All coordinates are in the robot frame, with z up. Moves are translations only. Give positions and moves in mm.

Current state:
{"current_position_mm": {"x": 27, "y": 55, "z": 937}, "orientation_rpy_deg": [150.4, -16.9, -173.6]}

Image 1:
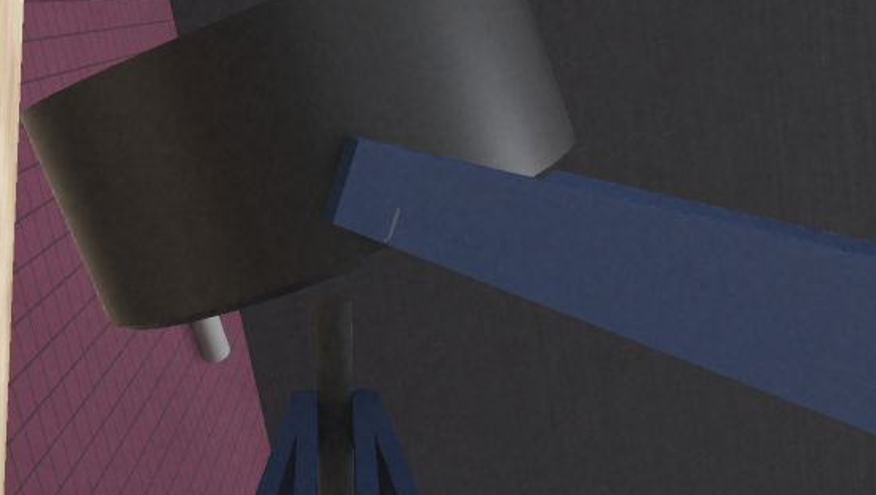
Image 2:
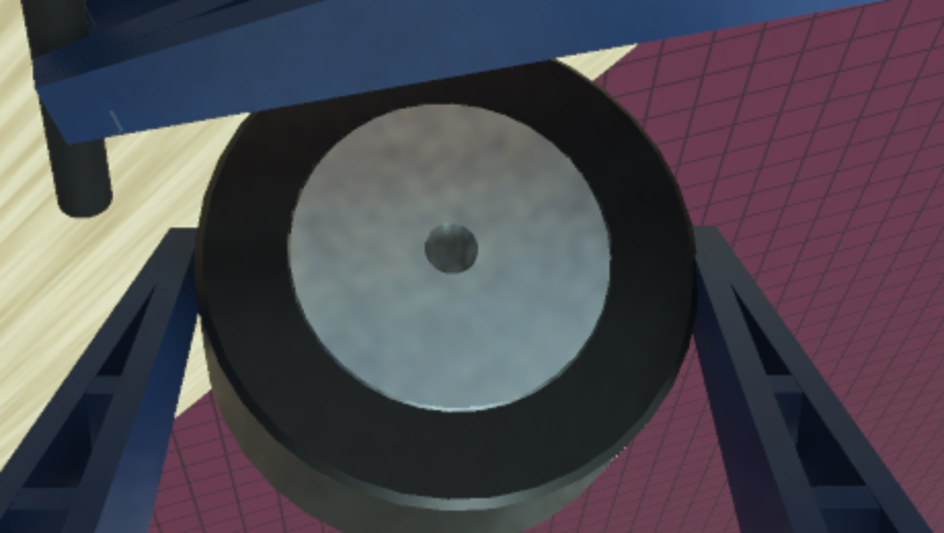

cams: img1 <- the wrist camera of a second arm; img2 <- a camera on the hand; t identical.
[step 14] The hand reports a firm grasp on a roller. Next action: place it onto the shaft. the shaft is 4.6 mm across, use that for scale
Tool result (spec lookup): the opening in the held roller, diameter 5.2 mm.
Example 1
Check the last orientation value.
[150.4, -16.9, -173.6]

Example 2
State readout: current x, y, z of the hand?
{"x": 27, "y": 55, "z": 937}
